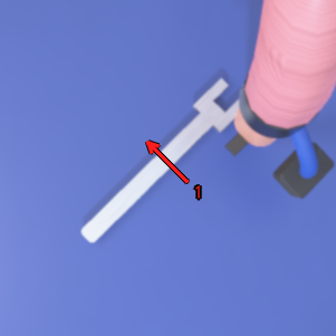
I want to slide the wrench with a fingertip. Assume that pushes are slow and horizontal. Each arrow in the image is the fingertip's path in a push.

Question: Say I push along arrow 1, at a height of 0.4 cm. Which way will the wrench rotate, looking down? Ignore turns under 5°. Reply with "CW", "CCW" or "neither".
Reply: CW
